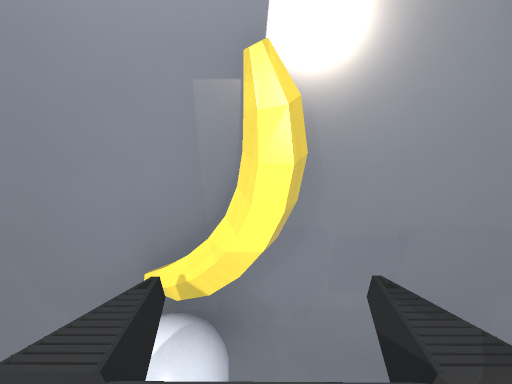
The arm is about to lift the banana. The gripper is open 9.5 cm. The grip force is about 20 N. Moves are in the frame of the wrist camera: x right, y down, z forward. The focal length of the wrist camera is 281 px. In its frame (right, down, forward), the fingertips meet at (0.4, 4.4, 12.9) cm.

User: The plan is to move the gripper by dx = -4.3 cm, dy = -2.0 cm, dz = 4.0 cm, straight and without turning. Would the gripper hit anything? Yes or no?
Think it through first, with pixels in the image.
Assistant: Path of the gripper's tip: (264, 286) to (191, 231)
Height above the table: 2.9 cm to -1.5 cm
After 4.1 cm, a finger hits the table at (297, 255).
Answer: Yes
